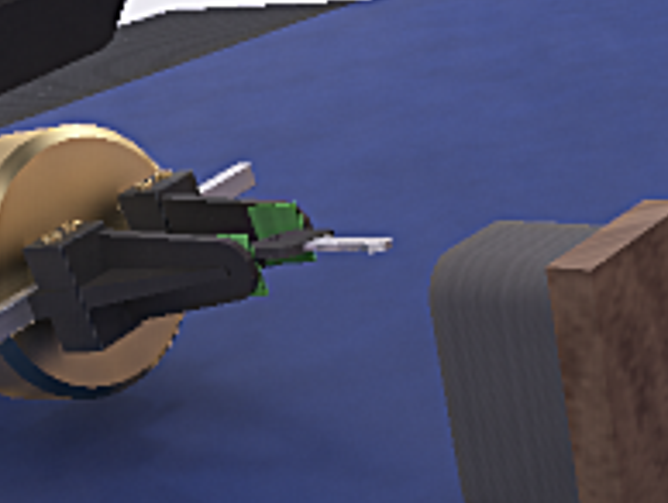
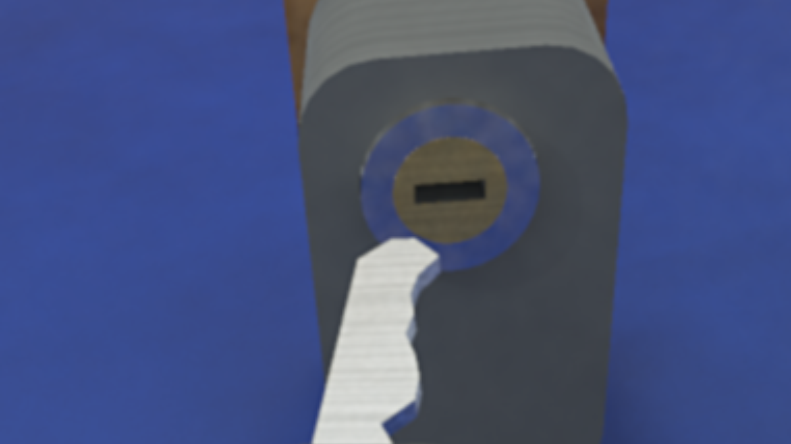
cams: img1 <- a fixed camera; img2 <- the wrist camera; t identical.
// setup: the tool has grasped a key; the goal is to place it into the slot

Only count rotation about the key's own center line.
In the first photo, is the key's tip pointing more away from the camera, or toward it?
toward
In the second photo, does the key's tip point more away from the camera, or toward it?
away
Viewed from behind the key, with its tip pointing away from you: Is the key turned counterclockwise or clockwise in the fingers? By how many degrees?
10° counterclockwise
